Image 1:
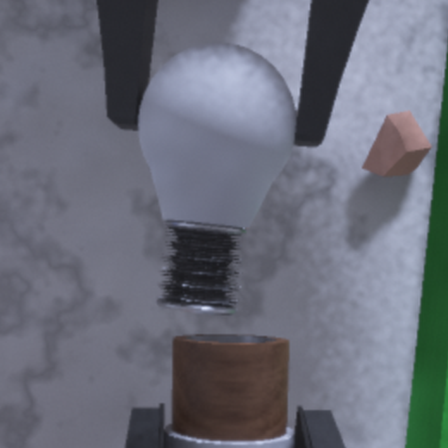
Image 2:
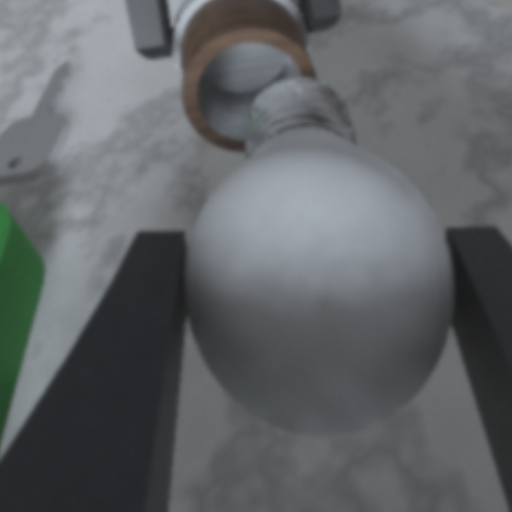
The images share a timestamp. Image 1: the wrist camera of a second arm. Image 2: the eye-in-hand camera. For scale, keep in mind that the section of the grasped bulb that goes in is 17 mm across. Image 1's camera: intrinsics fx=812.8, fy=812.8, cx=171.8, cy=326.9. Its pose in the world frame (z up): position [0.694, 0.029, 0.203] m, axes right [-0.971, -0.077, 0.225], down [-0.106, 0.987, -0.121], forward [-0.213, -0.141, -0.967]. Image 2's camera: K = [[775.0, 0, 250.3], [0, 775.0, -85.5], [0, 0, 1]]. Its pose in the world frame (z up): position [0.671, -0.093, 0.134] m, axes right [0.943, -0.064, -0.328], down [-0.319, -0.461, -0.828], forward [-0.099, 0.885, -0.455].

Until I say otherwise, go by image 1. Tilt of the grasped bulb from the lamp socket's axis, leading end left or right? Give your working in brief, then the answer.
Leading end at (196, 309)
50 mm back along its center line: (225, 53)
If it were straight, that would be at (201, 53)
The difference has a component of 23.7 px right
At about 5.15 px/mm, that's 23.7 / 5.15 = 4.6 mm
Its rear end leans asin(4.6 / 50) = 5° that way, so its leading end points left
Answer: Left

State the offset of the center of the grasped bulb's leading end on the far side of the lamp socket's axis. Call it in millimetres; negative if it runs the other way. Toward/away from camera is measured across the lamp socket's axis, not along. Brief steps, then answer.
Image 1: leading end at (196, 309), lamp socket at (230, 338)
Image 2: leading end at (297, 122), lamp socket at (250, 92)
Let g be the gap along the axis, d the offset away from image 1's camera, and s the offset to the right in image 1
s ≈ -6.9 mm
In image 1 it looks 5.7 mm out along the axis: 1.0 g + 0.08 d = 5.7
In image 2 it looks 6.1 mm out along the axis: 0.48 g + 0.87 d - 0.09 s = 6.1
Solving: g = 5.4 mm, d = 3.3 mm
Answer: 3.3

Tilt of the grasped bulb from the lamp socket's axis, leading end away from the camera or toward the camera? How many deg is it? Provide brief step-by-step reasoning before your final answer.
Leading end at (196, 309)
50 mm back along its center line: (225, 53)
If it were straight, that would be at (201, 53)
The difference has a component of 2.3 px toward the camera
At about 1.38 px/mm, that's 2.3 / 1.38 = 1.7 mm
Its rear end leans asin(1.7 / 50) = 2° that way, so its leading end points away from the camera
Answer: Away, 2°

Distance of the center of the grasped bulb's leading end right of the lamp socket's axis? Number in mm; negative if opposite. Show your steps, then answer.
Leading end at (196, 309), lamp socket at (230, 338)
Gap along the axis ≈ 5.5 mm
Pushed straight in, it lands at (195, 336)
Its miss has a component of 35.0 px left
Scale that way ≈ 5.06 px/mm
Offset = 35.0 / 5.06 = 6.9 mm
Answer: -6.9
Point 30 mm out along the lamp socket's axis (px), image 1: (234, 184)
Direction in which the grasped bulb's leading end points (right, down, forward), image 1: [-0.11, 0.99, 0.11]
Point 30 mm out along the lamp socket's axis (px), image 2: (272, 204)
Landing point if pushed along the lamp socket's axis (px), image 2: (292, 105)
